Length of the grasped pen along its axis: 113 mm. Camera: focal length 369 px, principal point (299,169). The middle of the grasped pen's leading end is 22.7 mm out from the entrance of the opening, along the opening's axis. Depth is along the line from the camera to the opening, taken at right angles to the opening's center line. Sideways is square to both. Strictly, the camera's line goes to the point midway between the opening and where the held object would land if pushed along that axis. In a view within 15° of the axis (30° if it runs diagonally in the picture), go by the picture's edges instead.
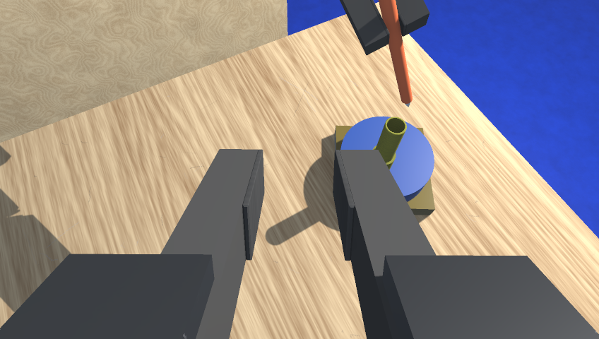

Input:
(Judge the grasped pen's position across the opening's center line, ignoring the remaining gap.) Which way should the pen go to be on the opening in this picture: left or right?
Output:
left
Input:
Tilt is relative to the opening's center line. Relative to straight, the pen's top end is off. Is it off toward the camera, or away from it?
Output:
toward
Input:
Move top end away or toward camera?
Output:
away
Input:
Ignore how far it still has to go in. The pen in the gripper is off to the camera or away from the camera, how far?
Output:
Away from the camera, 1 mm.
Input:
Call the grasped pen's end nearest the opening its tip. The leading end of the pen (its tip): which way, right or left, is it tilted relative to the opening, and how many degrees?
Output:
Right, 17°
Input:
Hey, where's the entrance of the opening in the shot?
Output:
(395,125)
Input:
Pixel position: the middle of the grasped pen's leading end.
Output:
(408,106)
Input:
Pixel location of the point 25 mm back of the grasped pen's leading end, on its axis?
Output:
(404,86)
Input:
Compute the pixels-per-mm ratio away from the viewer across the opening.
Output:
1.1
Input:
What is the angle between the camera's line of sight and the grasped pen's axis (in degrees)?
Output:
32
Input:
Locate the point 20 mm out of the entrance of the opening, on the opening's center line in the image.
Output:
(402,109)
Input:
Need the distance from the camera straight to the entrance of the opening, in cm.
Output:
28.7 cm
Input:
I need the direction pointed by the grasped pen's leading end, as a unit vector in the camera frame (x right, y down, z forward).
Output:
[0.36, 0.37, 0.86]
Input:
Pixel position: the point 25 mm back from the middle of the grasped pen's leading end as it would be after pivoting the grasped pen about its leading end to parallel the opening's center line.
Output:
(419,82)
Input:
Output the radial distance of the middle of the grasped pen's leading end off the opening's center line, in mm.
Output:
3
